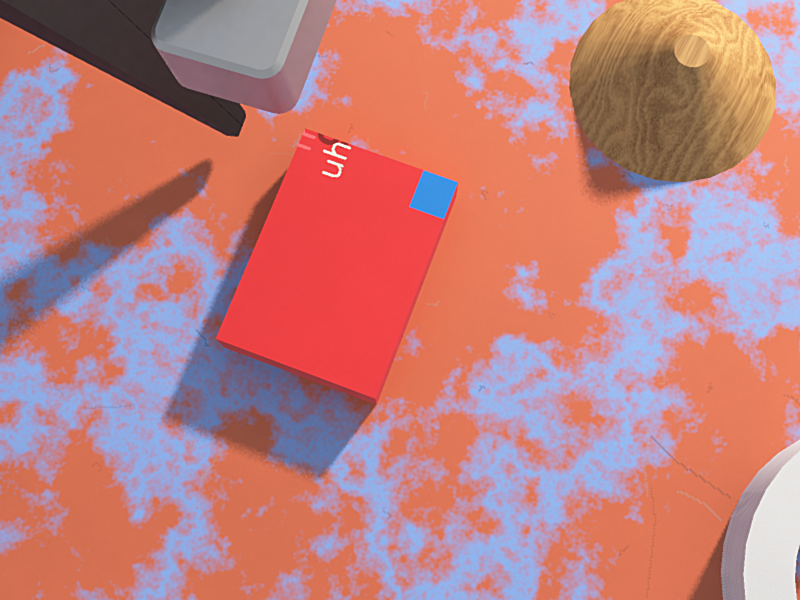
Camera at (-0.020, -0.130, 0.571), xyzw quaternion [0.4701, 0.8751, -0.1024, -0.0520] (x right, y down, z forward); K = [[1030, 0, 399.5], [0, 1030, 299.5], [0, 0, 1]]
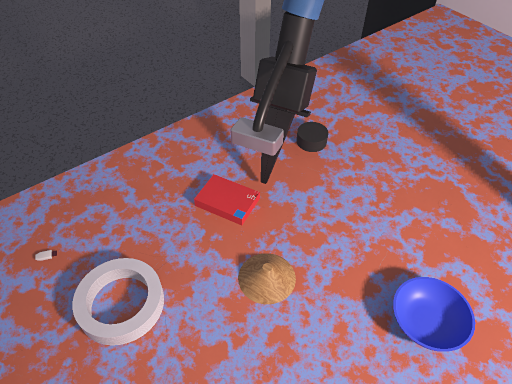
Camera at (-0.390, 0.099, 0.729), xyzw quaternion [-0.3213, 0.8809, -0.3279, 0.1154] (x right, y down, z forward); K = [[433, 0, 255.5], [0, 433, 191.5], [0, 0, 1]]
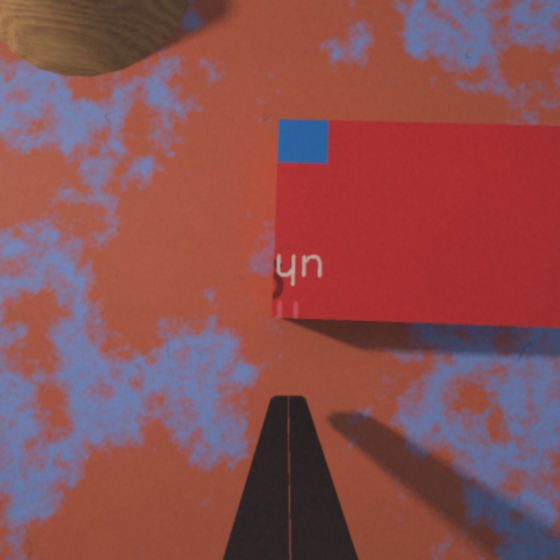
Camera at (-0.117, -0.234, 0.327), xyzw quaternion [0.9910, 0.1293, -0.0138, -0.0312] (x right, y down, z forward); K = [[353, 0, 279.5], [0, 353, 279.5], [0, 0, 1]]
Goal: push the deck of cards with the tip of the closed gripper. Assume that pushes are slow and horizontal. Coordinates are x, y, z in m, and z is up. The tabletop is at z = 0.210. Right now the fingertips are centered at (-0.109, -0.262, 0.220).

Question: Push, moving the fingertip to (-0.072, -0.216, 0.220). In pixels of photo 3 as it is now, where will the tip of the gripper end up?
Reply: (447, 283)

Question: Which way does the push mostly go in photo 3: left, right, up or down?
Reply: right

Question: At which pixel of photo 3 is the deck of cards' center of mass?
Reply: (408, 226)

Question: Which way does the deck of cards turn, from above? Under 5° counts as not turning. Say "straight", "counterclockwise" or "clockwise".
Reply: counterclockwise

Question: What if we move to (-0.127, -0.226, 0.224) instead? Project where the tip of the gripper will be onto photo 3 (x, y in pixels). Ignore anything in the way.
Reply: (259, 266)
